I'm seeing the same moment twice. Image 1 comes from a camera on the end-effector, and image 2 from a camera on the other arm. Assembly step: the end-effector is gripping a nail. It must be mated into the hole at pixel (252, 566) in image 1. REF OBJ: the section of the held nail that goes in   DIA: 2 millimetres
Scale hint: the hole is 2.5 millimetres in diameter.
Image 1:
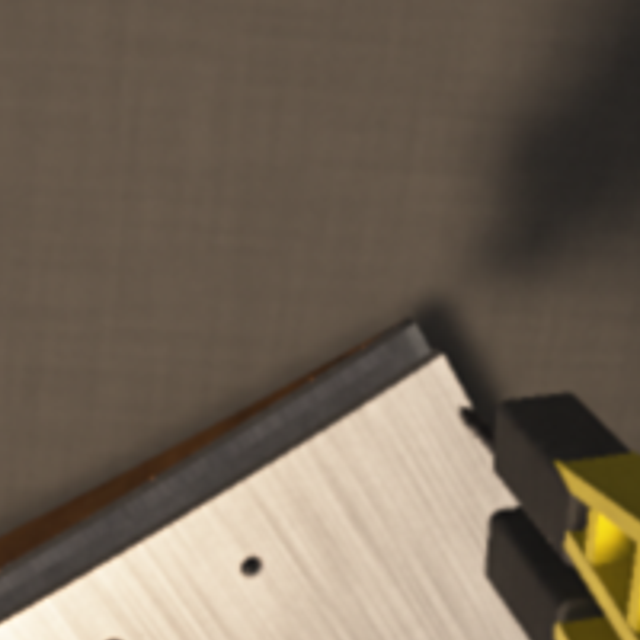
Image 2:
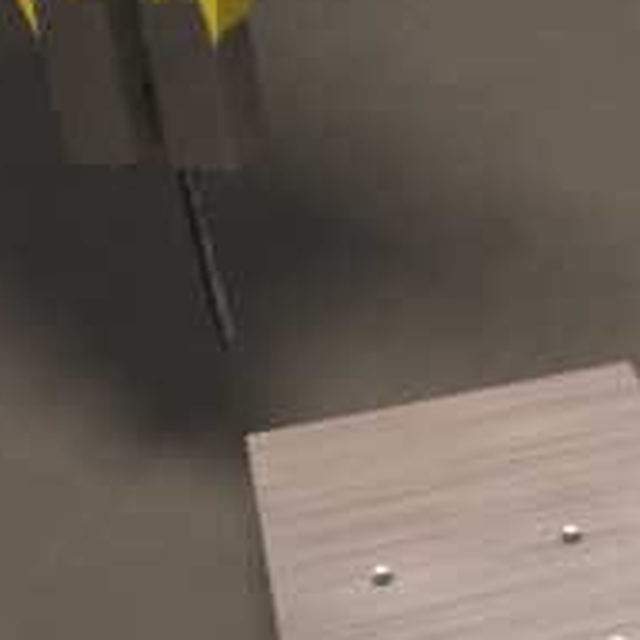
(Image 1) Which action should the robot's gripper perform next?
Tilt the nail's rear end 2.7 degrees down in the image, pivoting on its tip. Move the nail 18.7 mm left and 24.9 mm down in the image. Then guide it straight in.
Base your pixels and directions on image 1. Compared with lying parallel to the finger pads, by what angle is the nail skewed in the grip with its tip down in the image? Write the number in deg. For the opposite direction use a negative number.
2.7
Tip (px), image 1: [459, 406]
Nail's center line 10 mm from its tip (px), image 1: [491, 440]
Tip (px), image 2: [230, 352]
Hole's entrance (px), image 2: [382, 576]
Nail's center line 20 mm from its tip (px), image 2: [189, 182]
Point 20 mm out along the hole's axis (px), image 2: [354, 403]
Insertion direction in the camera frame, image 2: [0.03, 0.88, 0.47]
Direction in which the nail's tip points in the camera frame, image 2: [0.08, 0.88, 0.46]
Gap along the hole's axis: 11.9 mm
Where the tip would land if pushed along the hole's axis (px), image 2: [248, 446]
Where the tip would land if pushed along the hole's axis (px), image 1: [426, 366]
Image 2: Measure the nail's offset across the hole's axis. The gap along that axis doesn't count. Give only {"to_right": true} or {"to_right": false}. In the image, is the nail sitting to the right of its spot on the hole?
{"to_right": false}
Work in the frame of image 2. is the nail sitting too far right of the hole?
no
